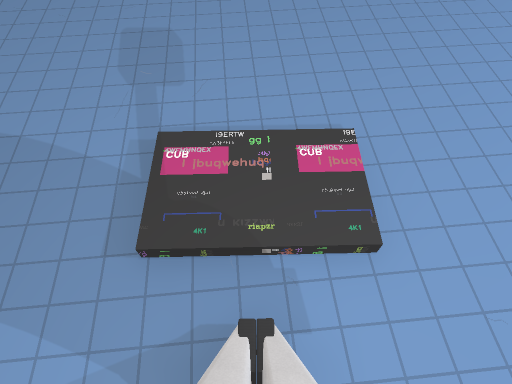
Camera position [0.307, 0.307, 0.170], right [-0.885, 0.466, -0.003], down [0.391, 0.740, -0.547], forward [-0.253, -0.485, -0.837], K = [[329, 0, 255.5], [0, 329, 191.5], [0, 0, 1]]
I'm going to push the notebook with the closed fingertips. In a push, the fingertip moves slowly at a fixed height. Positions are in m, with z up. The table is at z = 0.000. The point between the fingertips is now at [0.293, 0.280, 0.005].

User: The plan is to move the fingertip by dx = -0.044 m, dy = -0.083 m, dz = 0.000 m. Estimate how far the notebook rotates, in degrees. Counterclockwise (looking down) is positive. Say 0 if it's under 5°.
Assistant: 0

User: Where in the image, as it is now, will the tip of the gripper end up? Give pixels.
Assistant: [257, 169]

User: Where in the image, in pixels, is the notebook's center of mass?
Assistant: [257, 186]

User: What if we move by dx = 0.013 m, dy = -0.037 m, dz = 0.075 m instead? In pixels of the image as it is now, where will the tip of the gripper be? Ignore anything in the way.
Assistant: [165, 197]

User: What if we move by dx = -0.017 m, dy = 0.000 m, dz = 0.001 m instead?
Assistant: [288, 312]

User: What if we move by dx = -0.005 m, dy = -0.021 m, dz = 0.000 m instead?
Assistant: [246, 286]

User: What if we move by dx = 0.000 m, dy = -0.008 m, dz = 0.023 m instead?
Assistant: [247, 303]
